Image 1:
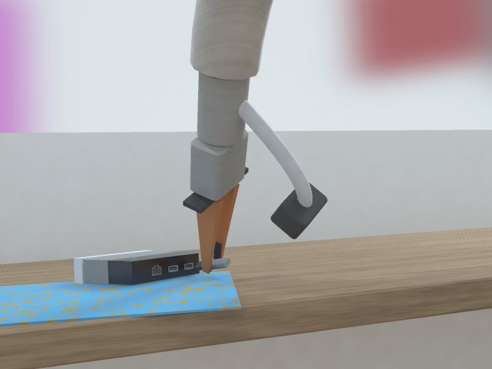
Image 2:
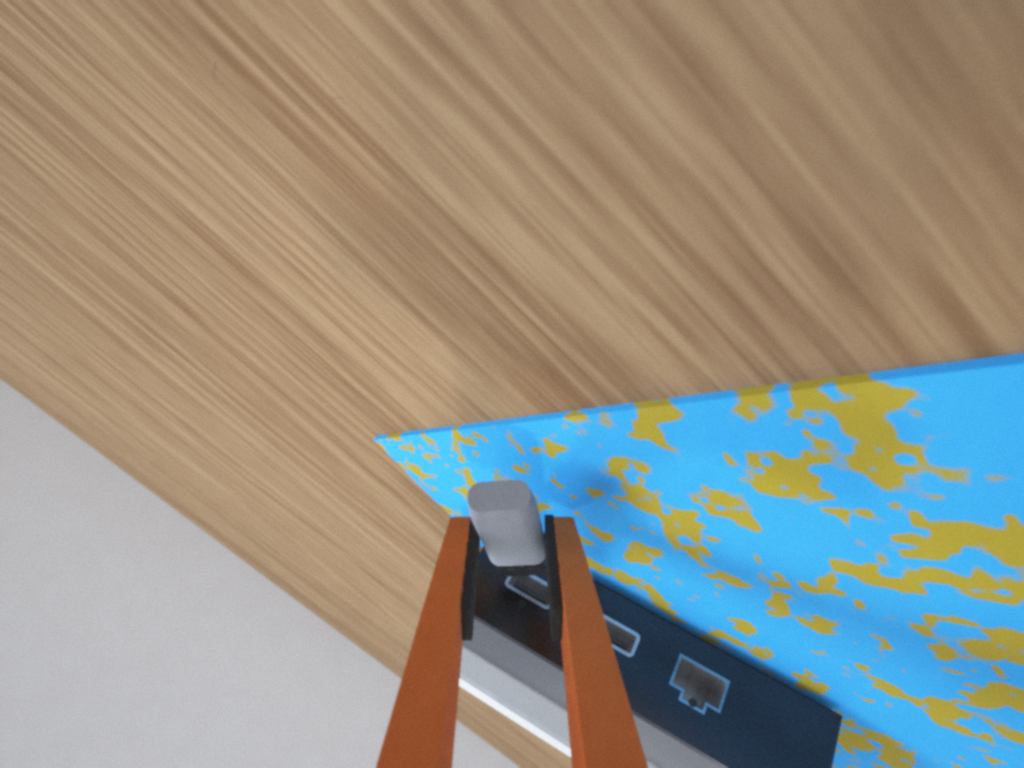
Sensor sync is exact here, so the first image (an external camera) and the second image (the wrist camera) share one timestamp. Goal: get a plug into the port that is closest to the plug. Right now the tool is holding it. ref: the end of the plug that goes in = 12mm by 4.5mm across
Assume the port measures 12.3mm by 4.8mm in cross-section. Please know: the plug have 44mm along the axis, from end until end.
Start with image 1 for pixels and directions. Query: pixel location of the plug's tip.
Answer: [197, 266]
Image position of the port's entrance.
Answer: [188, 266]
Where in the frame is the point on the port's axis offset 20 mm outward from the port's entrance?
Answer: [200, 266]
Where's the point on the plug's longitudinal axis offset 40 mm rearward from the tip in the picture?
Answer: [224, 263]
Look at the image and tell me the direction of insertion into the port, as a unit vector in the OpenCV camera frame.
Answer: [-0.76, 0.09, 0.64]
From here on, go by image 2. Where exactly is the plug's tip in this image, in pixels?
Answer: [523, 567]
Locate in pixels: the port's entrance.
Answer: [531, 587]
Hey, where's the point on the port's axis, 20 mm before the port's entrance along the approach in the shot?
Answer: [535, 561]
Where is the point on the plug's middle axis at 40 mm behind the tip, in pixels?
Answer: [501, 504]
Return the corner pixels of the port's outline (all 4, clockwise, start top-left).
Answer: [516, 568], [555, 590], [547, 606], [507, 583]
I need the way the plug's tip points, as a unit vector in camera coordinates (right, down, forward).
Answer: [0.13, 0.58, 0.81]
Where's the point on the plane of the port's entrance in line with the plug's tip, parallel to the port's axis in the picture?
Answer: [522, 581]
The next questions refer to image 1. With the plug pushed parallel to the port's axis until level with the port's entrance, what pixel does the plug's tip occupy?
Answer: [190, 265]
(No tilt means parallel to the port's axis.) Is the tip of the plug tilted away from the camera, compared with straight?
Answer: No
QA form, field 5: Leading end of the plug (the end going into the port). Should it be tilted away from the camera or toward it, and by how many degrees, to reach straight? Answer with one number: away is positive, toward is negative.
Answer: 6°
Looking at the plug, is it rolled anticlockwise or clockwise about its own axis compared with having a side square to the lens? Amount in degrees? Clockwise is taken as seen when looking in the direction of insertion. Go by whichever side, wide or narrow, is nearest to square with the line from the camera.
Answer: Unclear from this view: somewhere between 18 deg anticlockwise and 49 deg anticlockwise. A closer look or another angle would help.
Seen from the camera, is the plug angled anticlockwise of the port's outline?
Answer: Yes
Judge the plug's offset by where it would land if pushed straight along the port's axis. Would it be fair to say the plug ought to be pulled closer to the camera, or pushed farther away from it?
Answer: pulled
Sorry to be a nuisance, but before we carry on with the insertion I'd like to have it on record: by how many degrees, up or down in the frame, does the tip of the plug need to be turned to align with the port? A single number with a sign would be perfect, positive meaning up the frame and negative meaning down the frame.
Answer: +6°
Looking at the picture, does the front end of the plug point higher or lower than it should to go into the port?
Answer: lower
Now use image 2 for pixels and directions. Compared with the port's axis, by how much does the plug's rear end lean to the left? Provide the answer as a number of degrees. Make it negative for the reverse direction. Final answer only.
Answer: 9
